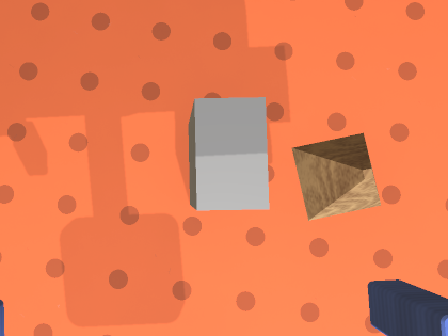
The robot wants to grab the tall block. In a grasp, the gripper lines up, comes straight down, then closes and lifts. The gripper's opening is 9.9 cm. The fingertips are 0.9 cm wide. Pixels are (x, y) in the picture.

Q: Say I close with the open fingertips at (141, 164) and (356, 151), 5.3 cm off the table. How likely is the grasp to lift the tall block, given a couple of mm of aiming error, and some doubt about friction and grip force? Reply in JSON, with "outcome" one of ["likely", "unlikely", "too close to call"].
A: {"outcome": "likely"}
